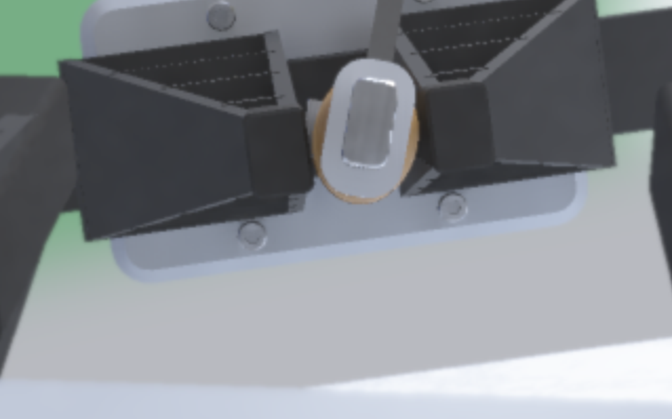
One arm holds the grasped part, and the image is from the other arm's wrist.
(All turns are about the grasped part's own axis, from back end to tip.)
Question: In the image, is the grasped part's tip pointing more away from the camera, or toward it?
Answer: Toward
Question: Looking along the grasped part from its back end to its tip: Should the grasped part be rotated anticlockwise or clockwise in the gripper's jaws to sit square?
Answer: Clockwise
